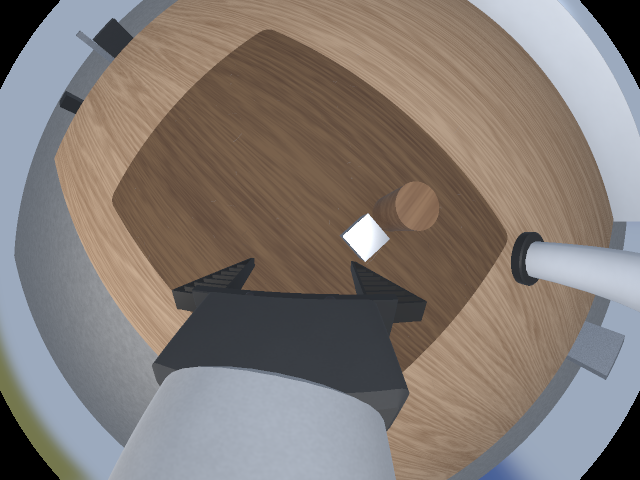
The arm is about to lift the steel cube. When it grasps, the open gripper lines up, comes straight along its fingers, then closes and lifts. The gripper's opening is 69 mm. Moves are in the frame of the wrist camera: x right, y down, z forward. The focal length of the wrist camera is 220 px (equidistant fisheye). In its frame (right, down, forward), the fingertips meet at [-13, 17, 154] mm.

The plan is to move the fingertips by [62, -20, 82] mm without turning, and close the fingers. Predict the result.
It's held firmly, and lifts cleanly.

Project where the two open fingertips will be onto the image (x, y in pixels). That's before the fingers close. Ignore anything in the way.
[333, 236] and [394, 238]

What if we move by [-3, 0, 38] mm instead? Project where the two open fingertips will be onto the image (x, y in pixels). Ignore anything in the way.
[263, 257] and [341, 260]

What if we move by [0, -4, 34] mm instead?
[265, 253] and [345, 255]
